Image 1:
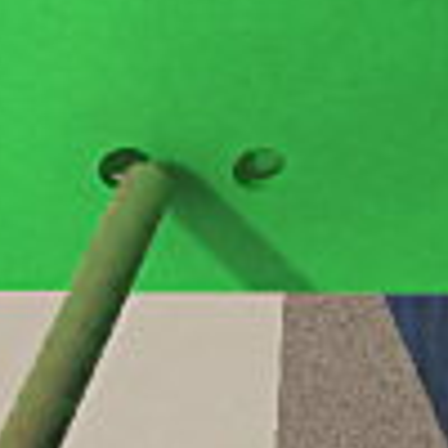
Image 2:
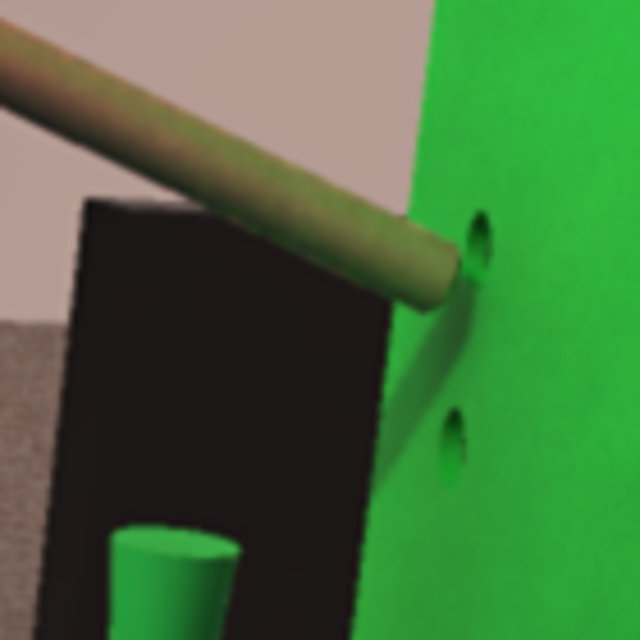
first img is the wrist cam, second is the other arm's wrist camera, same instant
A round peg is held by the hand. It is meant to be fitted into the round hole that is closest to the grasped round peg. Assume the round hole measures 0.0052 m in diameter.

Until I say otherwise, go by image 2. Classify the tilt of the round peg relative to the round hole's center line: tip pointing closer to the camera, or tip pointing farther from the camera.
Farther
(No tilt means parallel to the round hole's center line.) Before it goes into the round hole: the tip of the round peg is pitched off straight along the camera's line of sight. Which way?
Away from the lens
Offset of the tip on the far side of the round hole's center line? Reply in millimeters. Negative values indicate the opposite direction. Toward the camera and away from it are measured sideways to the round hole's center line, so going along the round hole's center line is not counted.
0
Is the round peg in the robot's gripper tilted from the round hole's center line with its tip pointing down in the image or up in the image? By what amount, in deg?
20 deg down
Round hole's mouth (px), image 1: [125, 169]
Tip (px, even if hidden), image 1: [149, 181]
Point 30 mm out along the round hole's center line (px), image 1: [144, 404]
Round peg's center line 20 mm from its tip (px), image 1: [84, 323]
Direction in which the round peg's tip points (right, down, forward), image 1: [0.34, -0.54, 0.77]
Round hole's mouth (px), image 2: [477, 251]
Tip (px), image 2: [445, 282]
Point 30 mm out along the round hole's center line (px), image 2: [11, 206]
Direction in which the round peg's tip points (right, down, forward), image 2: [0.84, 0.41, 0.35]
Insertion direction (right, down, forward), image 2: [0.94, 0.08, 0.33]
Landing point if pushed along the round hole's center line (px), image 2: [474, 285]
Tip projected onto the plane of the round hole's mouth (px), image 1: [148, 168]
